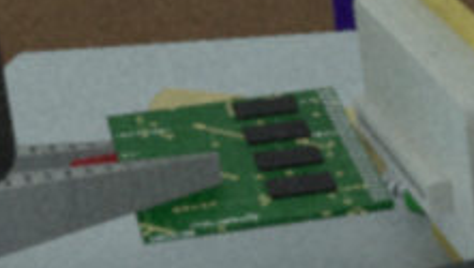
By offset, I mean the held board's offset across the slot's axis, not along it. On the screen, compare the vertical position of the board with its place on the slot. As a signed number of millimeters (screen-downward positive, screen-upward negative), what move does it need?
+3 mm
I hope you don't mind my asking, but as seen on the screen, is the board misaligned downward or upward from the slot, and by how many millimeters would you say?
Upward, 3 mm
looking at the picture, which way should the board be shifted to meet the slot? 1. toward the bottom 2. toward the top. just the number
1
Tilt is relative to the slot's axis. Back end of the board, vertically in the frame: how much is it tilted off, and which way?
2.6°, up
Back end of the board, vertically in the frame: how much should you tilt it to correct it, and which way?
2.6°, down
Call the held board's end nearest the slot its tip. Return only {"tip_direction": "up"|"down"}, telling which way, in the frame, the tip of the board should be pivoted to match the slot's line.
{"tip_direction": "up"}
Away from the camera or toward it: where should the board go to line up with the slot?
Toward it
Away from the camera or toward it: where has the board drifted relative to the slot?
Away from it
